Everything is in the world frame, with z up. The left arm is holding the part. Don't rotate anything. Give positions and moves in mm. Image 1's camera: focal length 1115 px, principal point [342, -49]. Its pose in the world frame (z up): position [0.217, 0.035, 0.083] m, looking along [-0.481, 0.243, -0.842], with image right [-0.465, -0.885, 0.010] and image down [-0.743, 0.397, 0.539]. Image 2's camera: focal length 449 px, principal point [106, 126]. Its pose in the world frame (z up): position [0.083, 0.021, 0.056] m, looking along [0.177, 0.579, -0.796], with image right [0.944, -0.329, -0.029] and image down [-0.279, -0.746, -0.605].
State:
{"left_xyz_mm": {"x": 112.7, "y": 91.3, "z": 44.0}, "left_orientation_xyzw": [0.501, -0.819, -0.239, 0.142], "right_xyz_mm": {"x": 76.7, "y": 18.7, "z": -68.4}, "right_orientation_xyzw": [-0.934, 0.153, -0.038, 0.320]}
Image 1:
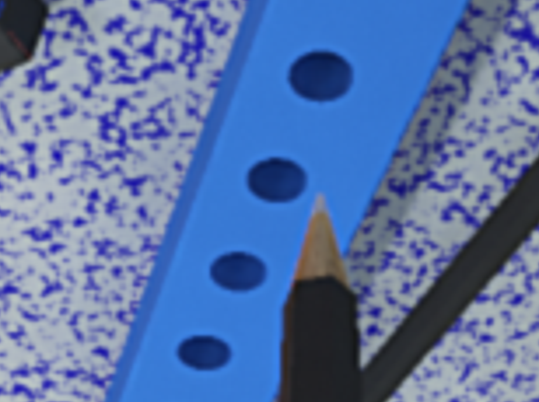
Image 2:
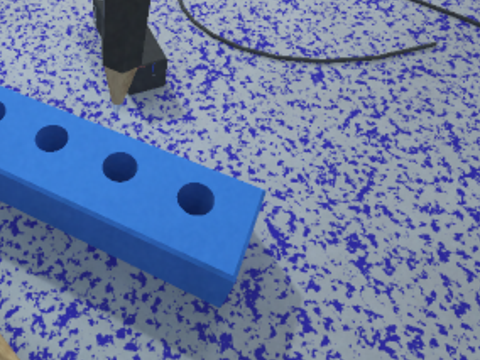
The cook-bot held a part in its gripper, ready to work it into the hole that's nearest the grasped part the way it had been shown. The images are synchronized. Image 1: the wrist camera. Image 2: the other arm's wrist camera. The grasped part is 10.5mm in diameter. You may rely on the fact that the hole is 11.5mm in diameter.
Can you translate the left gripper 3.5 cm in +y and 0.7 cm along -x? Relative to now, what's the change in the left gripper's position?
{"x": -7.0, "y": 35.0, "z": 0.0}

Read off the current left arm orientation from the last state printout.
[0.501, -0.819, -0.239, 0.142]

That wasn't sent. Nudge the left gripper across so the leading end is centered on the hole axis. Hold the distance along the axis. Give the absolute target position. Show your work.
Now at {"x": 112.7, "y": 91.3, "z": 44.0}
Move by {"x": 0.8, "y": -0.3, "z": 0.0}
x: 112.7 + 0.8 = 113.5
y: 91.3 - 0.3 = 91.0
z: 44.0 + 0.0 = 44.0
So: {"x": 113.5, "y": 91.0, "z": 44.0}
